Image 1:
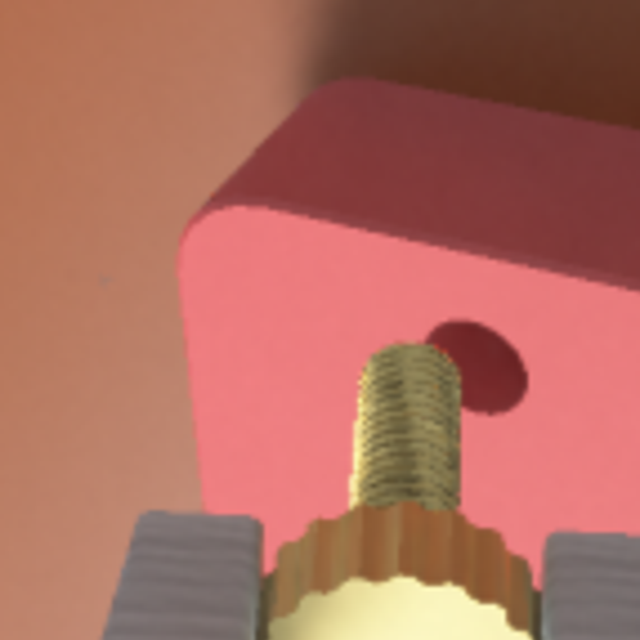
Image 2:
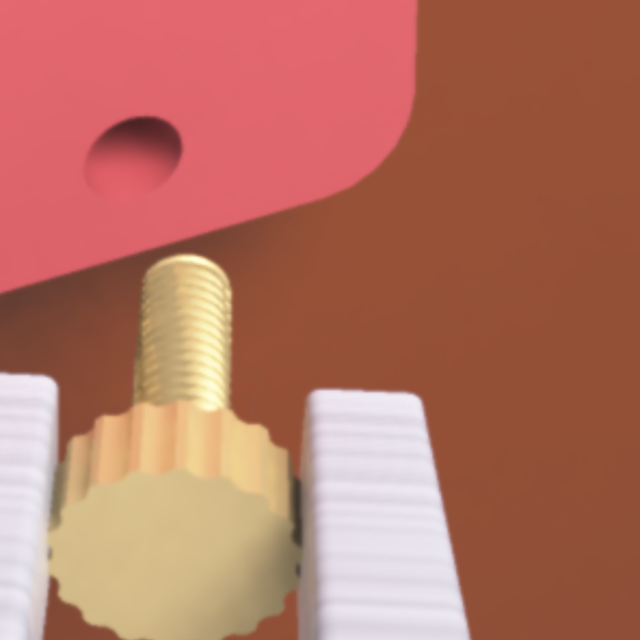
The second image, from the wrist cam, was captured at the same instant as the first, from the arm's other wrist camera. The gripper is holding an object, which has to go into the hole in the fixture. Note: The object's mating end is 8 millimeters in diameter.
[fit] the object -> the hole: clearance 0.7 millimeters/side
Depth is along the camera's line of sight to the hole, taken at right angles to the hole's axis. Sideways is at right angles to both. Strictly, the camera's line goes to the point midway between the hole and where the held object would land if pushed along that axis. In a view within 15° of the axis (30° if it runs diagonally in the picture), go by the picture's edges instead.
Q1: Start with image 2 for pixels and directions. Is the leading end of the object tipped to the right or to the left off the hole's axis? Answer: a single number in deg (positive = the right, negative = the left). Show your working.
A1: Leading end at (186, 287)
30 mm back along its center line: (174, 560)
If it were straight, that would be at (329, 546)
The difference has a component of 141.9 px to the left
At about 13.53 px/mm, that's 141.9 / 13.53 = 10.5 mm
Its rear end leans asin(10.5 / 30) = 20° that way, so its leading end points to the right
Answer: 20
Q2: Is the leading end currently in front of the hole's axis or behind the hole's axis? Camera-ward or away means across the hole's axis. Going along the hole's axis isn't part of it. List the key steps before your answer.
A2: Image 2: leading end at (186, 287), hole at (133, 158)
Image 1: leading end at (410, 378), hole at (474, 367)
Let g be the gap along the axis, d the offset away from image 2's camera, and s the offset to the right in image 2
s ≈ -1.5 mm
In image 2 it looks 12.0 mm out along the axis: 0.68 g + 0.73 d = 12.0
In image 1 it looks 3.5 mm out along the axis: 0.69 g - 0.5 d + 0.52 s = 3.5
Solving: g = 10.8 mm, d = 6.4 mm
Answer: Behind
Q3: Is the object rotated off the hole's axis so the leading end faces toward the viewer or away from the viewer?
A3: Away
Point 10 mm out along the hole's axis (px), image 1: (425, 441)
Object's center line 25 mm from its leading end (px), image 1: (399, 624)
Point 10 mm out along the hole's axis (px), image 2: (172, 227)
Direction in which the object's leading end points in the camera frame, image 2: [0.04, -0.50, 0.86]
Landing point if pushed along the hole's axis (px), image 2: (144, 211)
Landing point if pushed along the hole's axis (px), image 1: (465, 301)
